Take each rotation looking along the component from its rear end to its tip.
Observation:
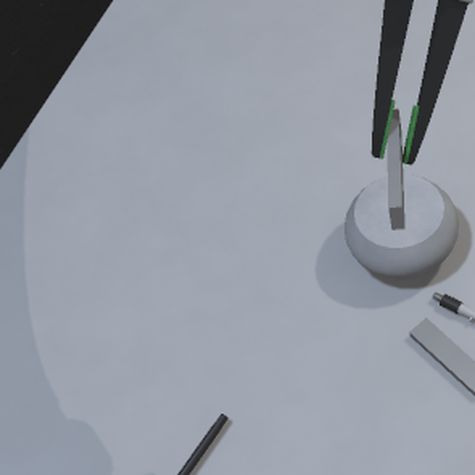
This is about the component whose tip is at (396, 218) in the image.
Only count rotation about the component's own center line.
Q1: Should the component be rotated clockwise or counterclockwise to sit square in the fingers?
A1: counterclockwise
